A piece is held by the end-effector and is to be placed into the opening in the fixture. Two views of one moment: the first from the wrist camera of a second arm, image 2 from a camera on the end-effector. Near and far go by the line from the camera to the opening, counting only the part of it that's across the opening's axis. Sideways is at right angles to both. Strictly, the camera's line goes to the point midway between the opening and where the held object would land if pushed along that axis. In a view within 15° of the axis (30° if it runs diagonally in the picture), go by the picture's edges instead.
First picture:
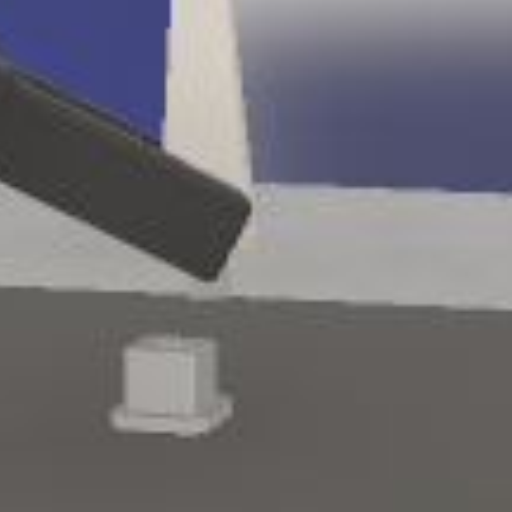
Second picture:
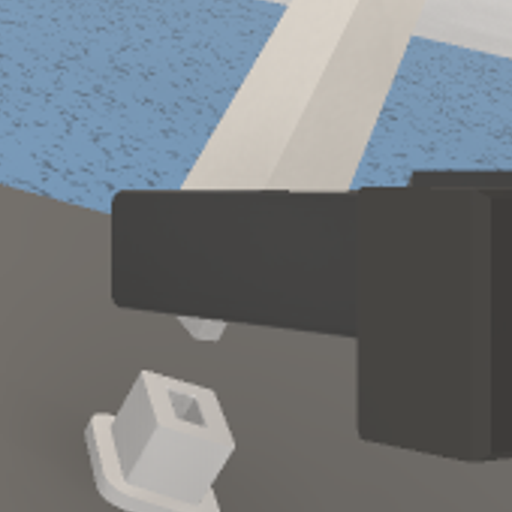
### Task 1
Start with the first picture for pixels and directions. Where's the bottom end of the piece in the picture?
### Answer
[210, 297]
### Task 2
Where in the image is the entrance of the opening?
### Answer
[169, 344]
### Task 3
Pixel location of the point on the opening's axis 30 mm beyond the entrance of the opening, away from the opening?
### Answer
[158, 115]
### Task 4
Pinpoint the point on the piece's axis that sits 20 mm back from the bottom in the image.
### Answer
[205, 143]
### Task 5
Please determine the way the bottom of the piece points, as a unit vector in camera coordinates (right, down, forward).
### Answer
[0.03, 1.00, -0.01]
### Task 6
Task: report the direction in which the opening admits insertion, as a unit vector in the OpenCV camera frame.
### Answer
[0.05, 1.00, 0.04]
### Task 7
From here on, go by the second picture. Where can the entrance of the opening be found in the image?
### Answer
[186, 407]
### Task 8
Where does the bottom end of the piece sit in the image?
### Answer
[194, 327]
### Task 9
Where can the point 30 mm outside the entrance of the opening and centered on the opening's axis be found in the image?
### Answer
[336, 154]
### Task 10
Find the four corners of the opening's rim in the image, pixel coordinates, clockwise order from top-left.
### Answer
[167, 388], [195, 396], [206, 426], [177, 418]
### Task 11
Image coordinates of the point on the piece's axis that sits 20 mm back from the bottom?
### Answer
[278, 159]
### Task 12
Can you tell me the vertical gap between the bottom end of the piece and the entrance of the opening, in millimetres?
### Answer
6 mm
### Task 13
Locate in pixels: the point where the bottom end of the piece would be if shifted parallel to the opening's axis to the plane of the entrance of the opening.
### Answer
[168, 373]
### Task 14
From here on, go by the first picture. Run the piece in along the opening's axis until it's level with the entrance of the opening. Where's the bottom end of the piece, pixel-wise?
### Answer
[212, 345]
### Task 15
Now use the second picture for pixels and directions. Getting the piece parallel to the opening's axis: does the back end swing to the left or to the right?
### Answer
right
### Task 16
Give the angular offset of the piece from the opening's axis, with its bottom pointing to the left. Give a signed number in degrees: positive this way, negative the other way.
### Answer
-2
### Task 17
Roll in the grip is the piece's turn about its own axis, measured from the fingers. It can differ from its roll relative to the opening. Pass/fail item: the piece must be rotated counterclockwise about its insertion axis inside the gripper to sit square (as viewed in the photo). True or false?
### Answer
True
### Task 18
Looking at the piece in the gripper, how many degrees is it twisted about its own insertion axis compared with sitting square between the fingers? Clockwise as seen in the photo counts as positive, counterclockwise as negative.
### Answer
17°
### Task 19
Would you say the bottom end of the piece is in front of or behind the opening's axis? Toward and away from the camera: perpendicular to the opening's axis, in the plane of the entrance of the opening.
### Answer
behind
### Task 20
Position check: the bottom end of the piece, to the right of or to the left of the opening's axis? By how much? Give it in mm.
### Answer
left, 3 mm
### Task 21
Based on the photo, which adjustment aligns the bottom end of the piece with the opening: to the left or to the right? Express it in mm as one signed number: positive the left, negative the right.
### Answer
-3
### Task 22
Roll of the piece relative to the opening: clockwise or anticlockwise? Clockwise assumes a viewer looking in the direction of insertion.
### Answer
anticlockwise
